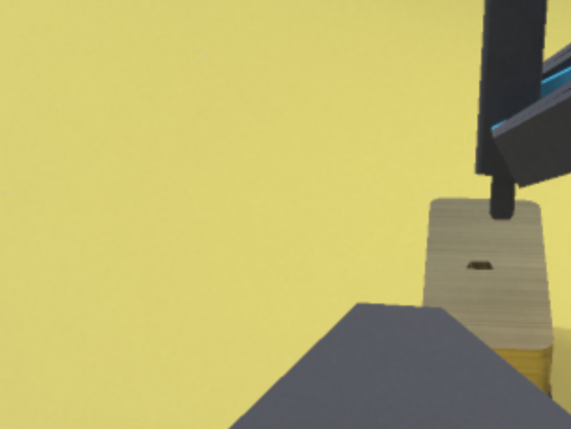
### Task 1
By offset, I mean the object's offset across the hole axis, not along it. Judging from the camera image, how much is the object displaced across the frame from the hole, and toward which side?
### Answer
3.4 mm toward the right
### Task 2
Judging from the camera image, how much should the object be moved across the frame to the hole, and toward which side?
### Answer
3.4 mm toward the left
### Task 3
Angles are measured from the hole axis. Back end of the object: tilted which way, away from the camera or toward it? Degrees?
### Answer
Away from the camera, 10°
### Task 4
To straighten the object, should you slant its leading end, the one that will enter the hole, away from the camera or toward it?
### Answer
away
